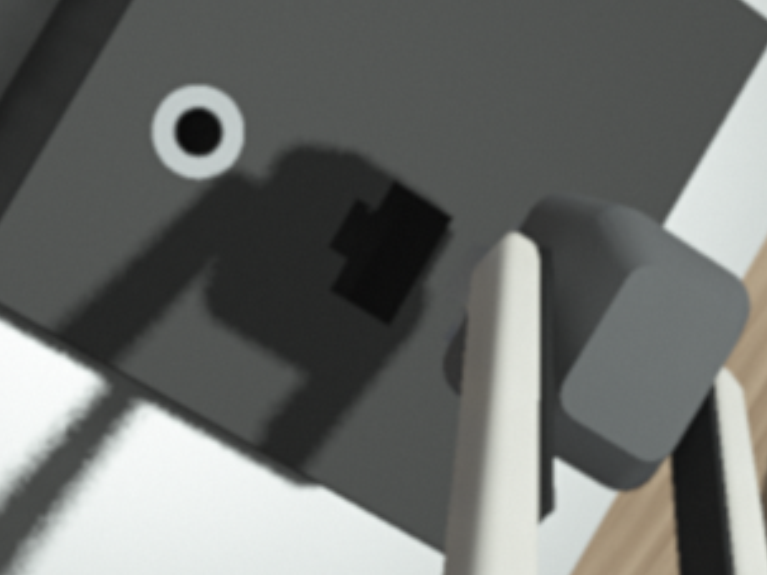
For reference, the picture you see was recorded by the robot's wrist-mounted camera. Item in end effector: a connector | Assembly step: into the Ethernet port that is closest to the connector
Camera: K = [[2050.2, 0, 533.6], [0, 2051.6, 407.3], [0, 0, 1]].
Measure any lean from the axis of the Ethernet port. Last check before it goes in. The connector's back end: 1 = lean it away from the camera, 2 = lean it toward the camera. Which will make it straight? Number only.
1

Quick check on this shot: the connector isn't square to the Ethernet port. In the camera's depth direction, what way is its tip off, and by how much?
Away from the camera, 5.7°

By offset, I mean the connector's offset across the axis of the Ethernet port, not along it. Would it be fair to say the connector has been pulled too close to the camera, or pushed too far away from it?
pushed

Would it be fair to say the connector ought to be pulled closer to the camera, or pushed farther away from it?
pulled

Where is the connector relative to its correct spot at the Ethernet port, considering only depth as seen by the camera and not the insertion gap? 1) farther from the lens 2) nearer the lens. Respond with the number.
1
